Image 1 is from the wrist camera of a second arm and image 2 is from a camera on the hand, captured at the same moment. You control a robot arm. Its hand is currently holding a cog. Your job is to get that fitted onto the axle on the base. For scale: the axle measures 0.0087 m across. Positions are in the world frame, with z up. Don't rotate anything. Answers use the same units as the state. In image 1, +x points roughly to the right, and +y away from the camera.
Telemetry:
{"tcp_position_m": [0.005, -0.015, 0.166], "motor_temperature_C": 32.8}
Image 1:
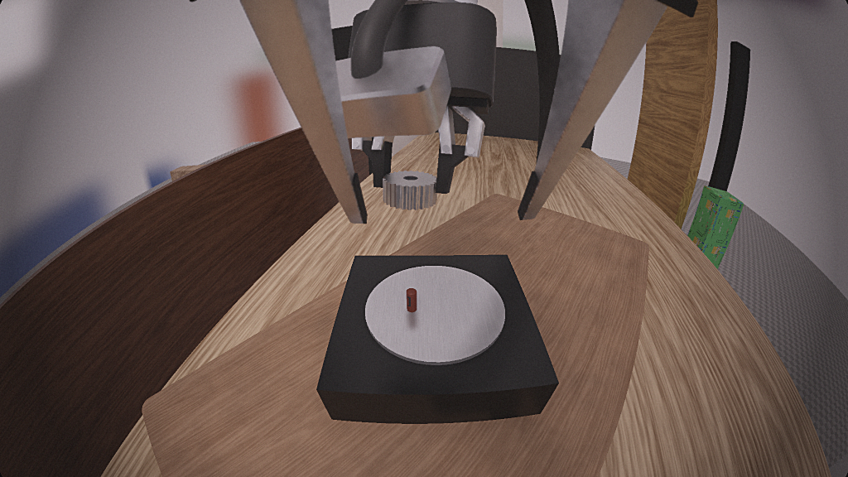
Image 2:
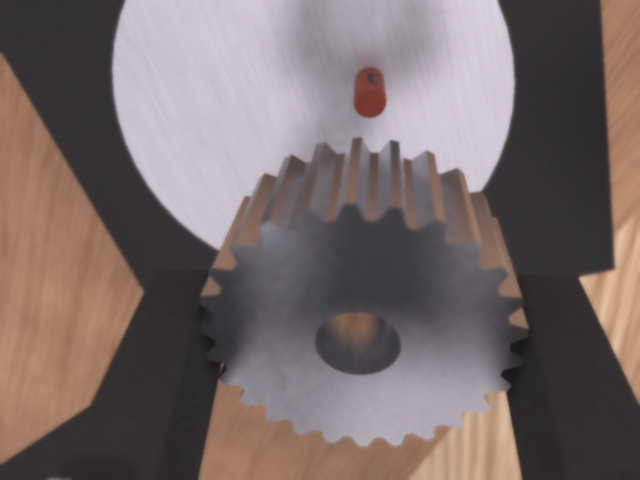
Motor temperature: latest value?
32.8 C

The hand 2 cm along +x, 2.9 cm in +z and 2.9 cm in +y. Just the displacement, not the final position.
[0.020, 0.029, 0.029]
